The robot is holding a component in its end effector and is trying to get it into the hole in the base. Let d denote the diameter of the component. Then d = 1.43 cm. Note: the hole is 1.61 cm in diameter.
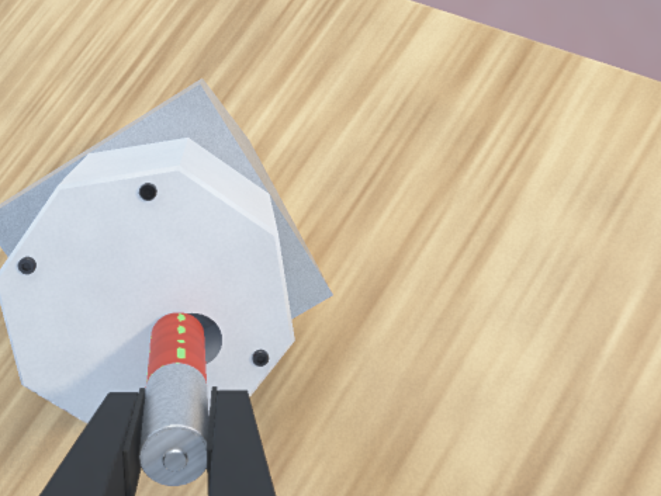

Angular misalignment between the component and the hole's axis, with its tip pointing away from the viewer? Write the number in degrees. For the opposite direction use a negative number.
-1

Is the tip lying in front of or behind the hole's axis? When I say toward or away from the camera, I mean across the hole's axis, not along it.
In front

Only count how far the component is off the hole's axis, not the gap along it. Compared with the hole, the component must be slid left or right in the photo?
Right

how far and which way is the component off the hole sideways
4.2 mm left
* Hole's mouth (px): (192, 340)
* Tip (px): (177, 335)
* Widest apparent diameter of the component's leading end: 53 px
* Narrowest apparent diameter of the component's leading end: 47 px
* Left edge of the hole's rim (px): (163, 337)
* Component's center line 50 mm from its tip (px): (175, 457)
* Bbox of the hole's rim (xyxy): [163, 313, 222, 367]
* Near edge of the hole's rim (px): (196, 313)
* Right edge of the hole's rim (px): (222, 343)
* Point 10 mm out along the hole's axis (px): (190, 358)
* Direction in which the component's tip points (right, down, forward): [-0.10, -0.25, 0.96]
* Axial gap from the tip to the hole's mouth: 0.6 mm
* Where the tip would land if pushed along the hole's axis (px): (177, 334)
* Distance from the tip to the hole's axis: 4.4 mm
